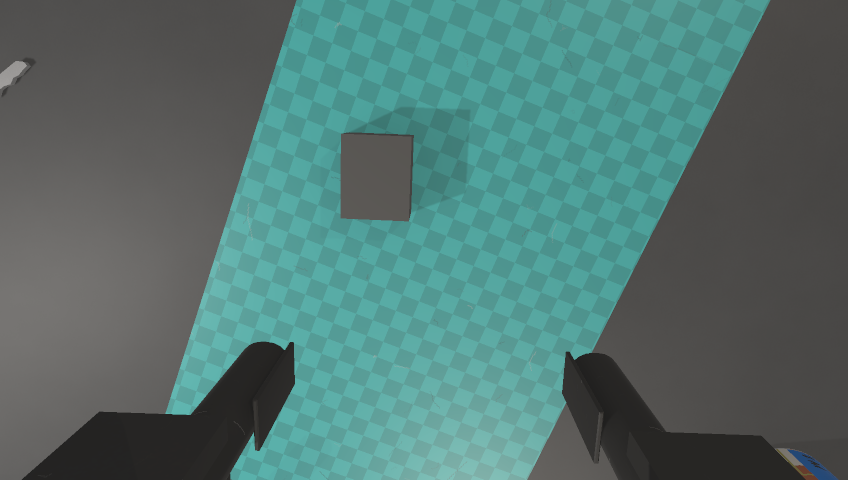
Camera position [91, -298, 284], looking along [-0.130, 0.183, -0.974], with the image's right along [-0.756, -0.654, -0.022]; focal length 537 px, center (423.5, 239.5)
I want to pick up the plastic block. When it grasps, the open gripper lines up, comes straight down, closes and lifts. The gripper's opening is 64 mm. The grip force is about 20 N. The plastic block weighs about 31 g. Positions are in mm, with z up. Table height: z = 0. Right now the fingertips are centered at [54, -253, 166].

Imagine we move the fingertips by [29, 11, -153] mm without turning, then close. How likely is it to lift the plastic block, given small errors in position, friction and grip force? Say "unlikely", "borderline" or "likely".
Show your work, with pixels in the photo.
Open fingertips: [313, 210] and [438, 214]
Their height above the table: 13 mm
Way in: clear.
The fingers overlap it by 12 mm from their tips.
Width at the pads: 33 mm
Once gripped, the pads press on it head-on.
Weight: about 31 g
Center of mass: [378, 175], 19 mm horizontally from the middle of where it's gripped
The pads can hold that.
Answer: likely

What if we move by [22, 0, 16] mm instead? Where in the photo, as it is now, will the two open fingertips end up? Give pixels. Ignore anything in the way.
[190, 331] and [503, 342]

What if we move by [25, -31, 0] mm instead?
[288, 197] and [577, 205]
